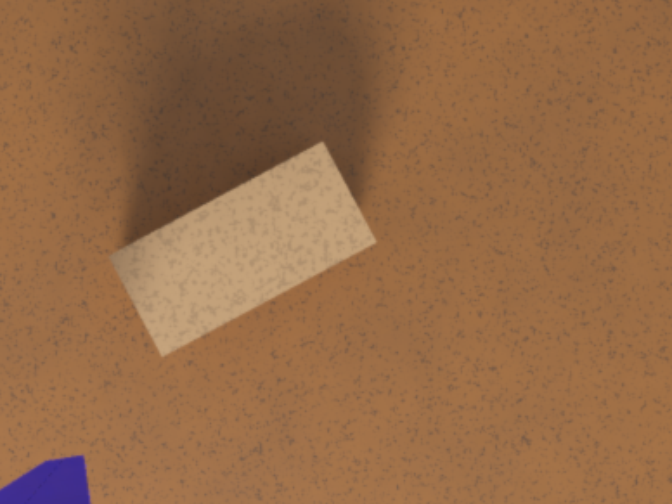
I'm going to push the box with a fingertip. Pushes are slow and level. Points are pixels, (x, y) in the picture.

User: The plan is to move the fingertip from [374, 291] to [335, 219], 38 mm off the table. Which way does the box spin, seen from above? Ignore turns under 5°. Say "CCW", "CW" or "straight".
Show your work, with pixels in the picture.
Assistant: In the picture, it goes mostly up.
The center of mass is at [240, 245].
The push's line passes right of the center of mass.
Pushing up, right of the center of mass, turns it counterclockwise.
Answer: CCW
